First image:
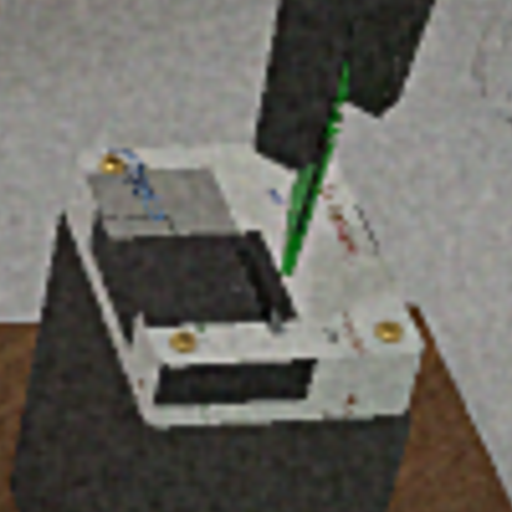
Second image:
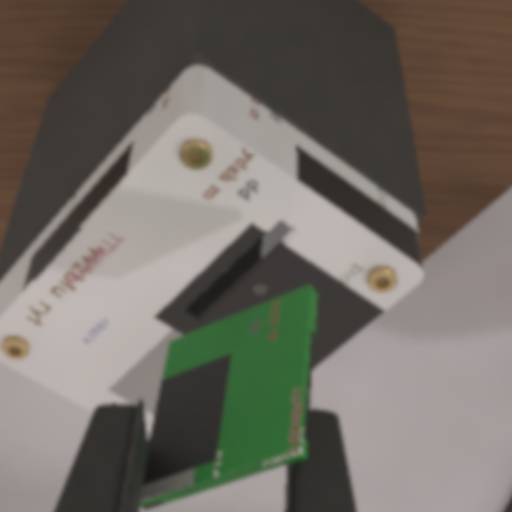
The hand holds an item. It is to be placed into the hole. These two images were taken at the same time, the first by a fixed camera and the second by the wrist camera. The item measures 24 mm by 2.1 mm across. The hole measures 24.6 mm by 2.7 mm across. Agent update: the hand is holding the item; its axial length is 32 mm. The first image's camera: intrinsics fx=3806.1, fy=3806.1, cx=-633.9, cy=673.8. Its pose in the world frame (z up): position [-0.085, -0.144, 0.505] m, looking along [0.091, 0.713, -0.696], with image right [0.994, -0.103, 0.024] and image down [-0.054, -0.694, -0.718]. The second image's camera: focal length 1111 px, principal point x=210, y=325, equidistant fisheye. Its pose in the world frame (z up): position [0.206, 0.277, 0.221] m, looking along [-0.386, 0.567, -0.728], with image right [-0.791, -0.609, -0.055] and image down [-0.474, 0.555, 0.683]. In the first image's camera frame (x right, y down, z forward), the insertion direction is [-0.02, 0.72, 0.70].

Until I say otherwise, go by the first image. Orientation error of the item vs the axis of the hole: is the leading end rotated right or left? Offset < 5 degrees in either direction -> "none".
none
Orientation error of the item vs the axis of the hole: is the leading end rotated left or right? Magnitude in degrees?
4 degrees left
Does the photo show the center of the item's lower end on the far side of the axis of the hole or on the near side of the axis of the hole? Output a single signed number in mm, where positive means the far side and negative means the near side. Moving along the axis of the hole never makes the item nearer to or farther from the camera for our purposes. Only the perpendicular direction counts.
-3
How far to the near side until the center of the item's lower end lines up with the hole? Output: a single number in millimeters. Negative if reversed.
-3
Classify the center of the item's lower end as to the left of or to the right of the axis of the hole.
right
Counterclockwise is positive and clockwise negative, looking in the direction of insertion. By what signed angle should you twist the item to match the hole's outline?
+20°
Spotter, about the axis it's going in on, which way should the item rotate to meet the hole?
Counterclockwise
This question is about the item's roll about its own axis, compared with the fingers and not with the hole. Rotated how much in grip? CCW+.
+30°
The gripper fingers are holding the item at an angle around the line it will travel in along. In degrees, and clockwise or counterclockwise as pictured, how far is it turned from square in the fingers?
30 degrees, counterclockwise
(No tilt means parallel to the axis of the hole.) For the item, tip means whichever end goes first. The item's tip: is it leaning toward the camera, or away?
toward
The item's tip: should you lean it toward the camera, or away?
away
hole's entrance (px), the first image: x=260, y=288
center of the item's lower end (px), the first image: x=290, y=236
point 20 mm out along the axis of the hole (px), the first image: x=282, y=197
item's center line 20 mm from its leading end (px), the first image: x=321, y=142
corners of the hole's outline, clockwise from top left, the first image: x=234, y=246, x=249, y=245, x=287, y=331, x=272, y=332
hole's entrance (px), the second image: x=236, y=273
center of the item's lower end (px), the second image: x=241, y=317
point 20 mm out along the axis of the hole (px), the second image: x=231, y=363
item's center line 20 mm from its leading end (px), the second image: x=227, y=414
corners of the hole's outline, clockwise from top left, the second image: x=183, y=313, x=280, y=222, x=293, y=231, x=196, y=320
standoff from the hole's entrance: 14 mm
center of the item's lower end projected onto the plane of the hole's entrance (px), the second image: x=244, y=254
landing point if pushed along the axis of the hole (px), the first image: x=274, y=301
